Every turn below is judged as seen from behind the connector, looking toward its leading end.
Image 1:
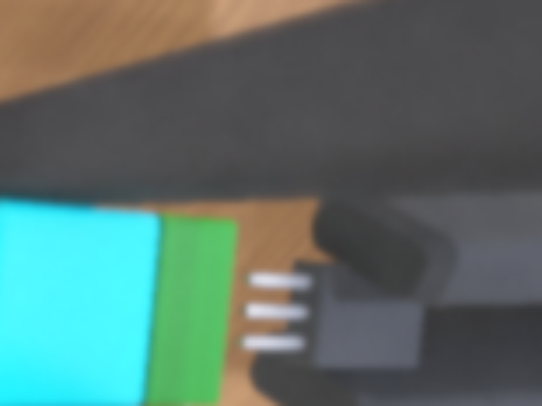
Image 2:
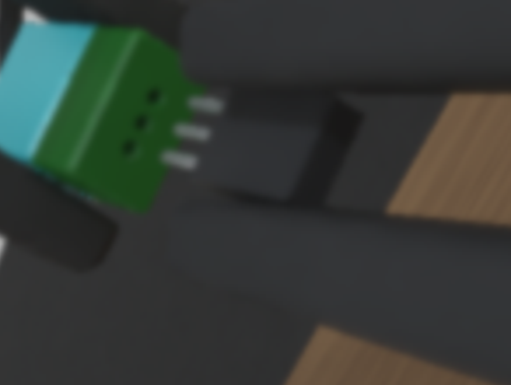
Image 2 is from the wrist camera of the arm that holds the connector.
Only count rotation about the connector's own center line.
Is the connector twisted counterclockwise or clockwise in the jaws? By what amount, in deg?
Clockwise, 23°
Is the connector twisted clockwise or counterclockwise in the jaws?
Clockwise
